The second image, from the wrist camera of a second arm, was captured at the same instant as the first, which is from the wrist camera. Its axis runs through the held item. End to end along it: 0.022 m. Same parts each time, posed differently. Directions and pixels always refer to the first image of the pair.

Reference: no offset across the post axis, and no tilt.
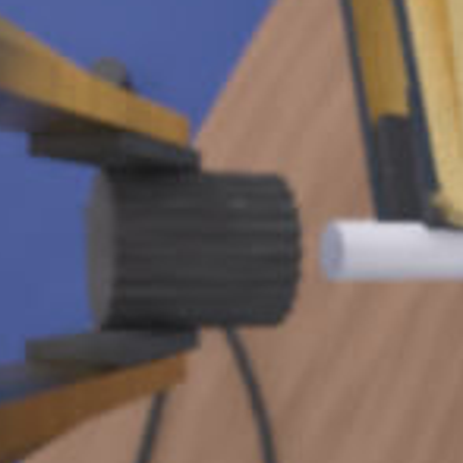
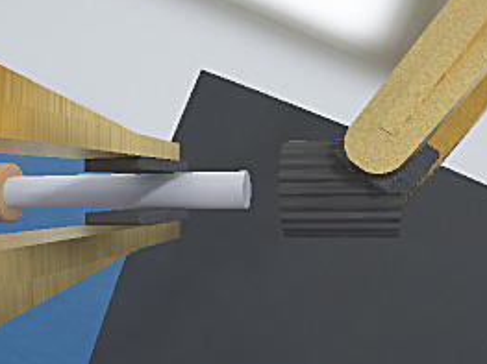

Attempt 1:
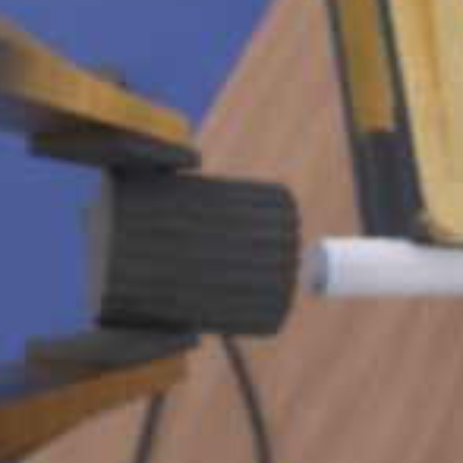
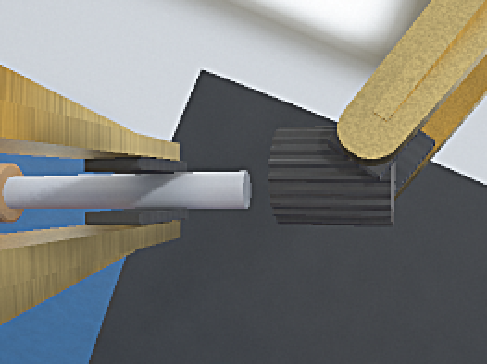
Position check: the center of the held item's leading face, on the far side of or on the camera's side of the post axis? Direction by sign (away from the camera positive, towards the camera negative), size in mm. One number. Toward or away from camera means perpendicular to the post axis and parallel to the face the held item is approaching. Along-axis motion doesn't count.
-2
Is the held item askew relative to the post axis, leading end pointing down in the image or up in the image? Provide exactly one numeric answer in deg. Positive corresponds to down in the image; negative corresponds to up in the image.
4
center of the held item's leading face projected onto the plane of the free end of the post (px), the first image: (325, 260)
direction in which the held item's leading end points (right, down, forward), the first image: [0.92, 0.09, 0.39]

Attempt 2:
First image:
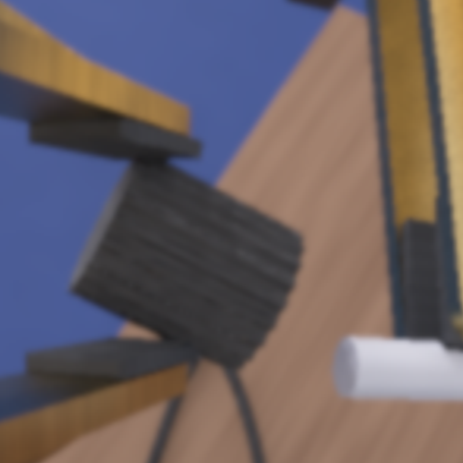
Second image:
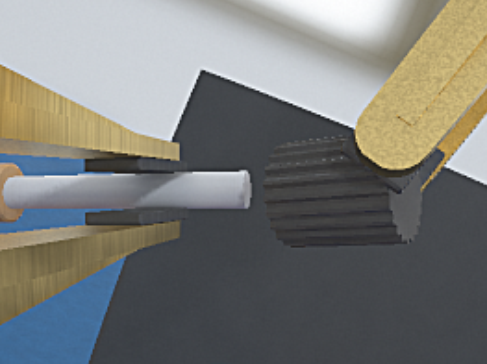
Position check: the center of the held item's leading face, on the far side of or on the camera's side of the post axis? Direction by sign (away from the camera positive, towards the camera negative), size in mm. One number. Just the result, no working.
3
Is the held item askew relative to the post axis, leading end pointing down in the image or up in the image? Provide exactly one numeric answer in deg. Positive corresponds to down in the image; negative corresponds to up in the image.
21
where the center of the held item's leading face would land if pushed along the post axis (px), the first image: (337, 307)
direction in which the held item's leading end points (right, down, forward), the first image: [0.84, 0.45, 0.31]
